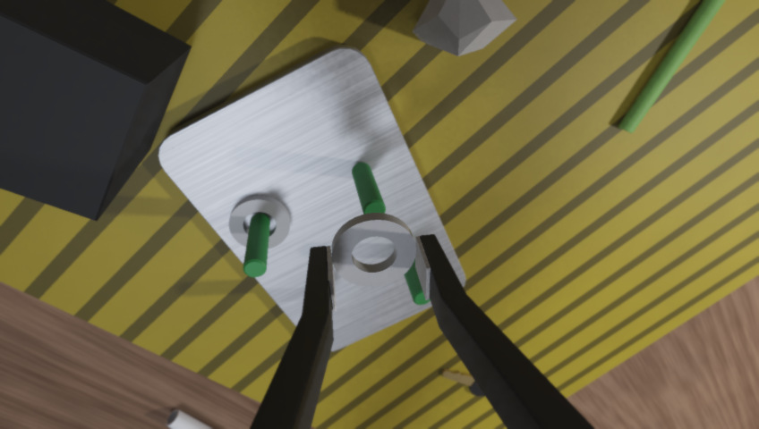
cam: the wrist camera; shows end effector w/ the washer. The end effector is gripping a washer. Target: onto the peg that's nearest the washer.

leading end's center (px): [372, 246]
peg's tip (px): [374, 211]
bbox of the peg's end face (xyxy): [365, 202, 384, 219]
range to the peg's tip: 15.9 cm
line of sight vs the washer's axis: 38 degrees
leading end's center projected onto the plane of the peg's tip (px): [361, 207]
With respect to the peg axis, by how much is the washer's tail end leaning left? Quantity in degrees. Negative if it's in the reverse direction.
3
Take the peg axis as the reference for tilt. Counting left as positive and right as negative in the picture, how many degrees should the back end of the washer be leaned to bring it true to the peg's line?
-3°
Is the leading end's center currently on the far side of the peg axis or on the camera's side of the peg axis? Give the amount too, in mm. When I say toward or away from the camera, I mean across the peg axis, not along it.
3.0 mm to the camera's side
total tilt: 4 degrees
